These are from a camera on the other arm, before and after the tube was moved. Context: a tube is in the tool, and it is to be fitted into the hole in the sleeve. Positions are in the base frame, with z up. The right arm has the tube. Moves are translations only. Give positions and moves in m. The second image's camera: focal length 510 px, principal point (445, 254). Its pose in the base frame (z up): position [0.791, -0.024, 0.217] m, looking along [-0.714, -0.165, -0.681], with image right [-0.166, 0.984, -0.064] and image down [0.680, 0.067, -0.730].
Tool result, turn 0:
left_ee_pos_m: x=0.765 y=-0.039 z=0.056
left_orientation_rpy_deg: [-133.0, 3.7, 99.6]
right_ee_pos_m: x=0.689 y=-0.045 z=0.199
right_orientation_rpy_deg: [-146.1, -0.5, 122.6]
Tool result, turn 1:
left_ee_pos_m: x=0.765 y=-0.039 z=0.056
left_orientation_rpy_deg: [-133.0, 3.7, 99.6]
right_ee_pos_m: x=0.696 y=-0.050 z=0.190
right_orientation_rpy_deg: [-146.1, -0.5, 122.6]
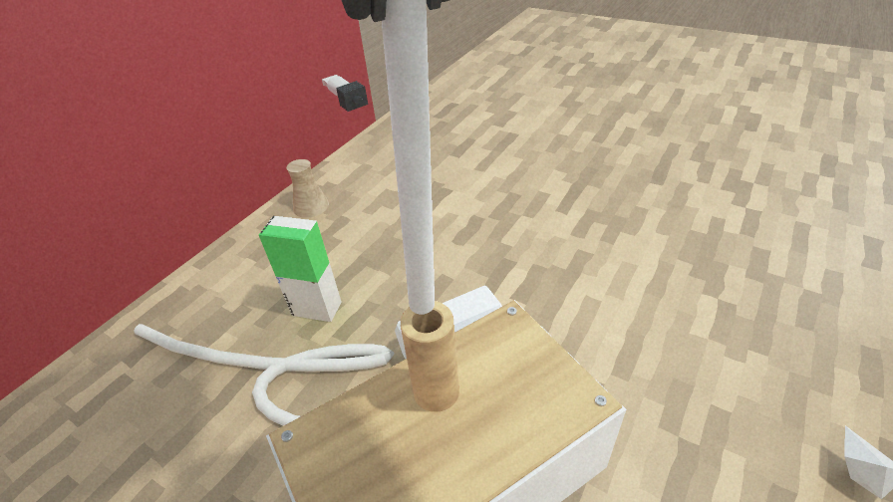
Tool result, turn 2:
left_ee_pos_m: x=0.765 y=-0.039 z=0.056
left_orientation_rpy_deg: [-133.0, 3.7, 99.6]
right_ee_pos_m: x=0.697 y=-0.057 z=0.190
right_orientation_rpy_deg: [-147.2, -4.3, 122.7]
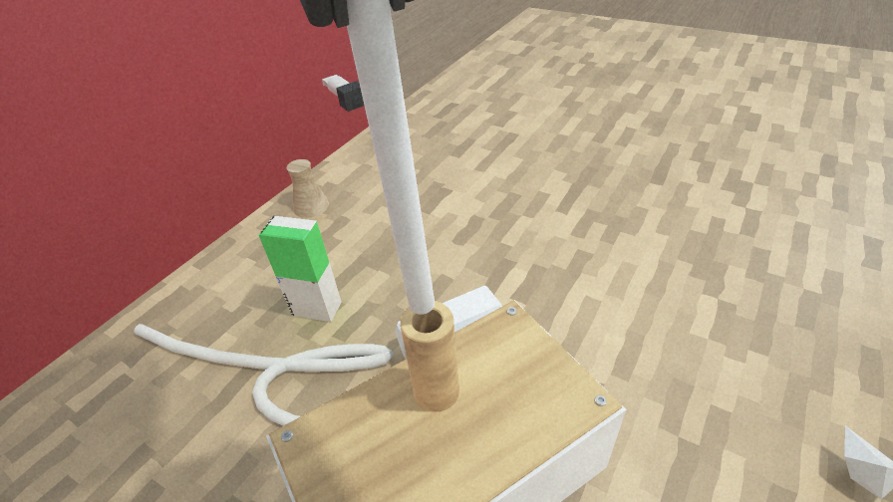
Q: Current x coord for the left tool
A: 0.765
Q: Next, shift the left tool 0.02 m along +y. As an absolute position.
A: x=0.765 y=-0.019 z=0.056
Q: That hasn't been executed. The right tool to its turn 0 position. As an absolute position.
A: x=0.689 y=-0.045 z=0.199
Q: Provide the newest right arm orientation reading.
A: [-147.2, -4.3, 122.7]
